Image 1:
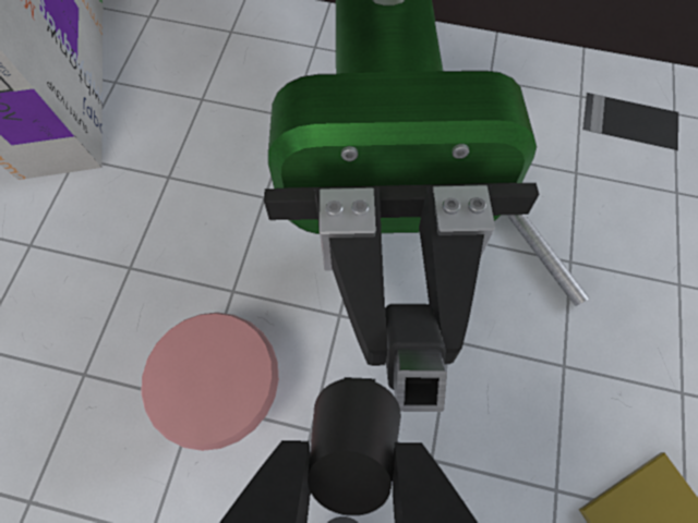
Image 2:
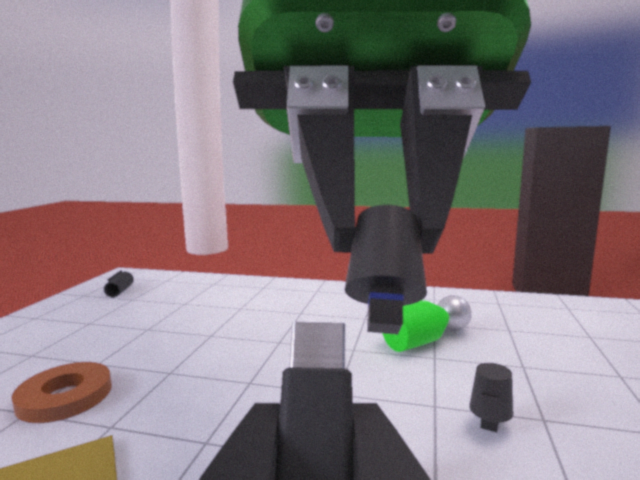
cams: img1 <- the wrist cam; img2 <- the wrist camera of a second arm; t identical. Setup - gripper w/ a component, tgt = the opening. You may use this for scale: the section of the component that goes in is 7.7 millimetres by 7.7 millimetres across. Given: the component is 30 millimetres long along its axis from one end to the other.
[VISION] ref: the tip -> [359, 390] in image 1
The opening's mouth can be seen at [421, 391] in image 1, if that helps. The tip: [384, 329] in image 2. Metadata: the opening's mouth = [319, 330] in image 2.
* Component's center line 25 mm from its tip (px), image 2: [386, 235]
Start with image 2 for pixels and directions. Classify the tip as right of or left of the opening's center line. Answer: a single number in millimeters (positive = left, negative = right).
-15
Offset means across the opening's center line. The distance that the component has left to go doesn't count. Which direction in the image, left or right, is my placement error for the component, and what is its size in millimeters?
Right, 15 mm
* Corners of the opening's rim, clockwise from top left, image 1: [405, 377], [438, 378], [436, 405], [404, 404]
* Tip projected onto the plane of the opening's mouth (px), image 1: [359, 389]
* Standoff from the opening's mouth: 0 mm
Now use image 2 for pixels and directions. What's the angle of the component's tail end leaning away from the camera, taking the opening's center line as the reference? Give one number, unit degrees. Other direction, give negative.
0.3
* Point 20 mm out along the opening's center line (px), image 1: [433, 450]
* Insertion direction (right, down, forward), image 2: [-0.03, 0.88, -0.48]
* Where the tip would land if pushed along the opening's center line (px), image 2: [384, 330]
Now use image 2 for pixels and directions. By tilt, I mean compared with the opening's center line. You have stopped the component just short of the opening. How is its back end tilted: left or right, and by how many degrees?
Right, 3.9°
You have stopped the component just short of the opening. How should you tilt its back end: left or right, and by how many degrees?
Left, 3.9°
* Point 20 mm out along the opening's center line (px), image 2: [321, 253]
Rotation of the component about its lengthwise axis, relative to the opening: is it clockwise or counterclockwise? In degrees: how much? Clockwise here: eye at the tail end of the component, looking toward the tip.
0.0°
